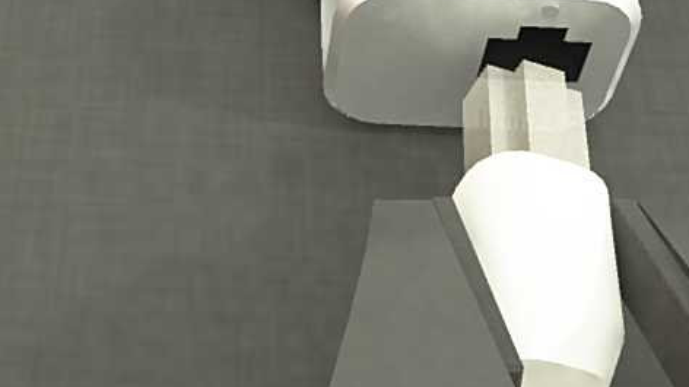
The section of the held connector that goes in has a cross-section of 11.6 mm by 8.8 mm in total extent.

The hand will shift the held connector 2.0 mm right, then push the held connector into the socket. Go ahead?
No. Swing the held connector's rear end 3° right and 4° farther from the camera, pivoting on its tip. Turn it 15° counterclockwise, as seen from its rear end. Then make that move, and guide it straight in.

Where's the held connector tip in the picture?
(521, 95)

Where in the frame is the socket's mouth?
(533, 60)

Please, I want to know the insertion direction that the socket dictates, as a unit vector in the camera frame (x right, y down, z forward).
[0.05, -0.78, 0.62]

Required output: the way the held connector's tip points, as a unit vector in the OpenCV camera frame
[0.12, -0.74, 0.66]

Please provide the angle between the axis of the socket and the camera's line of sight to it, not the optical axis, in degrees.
49°

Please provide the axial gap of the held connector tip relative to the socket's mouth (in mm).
5.4 mm

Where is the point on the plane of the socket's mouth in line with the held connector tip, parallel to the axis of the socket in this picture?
(516, 61)

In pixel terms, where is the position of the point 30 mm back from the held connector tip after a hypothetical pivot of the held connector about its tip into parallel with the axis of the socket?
(554, 319)
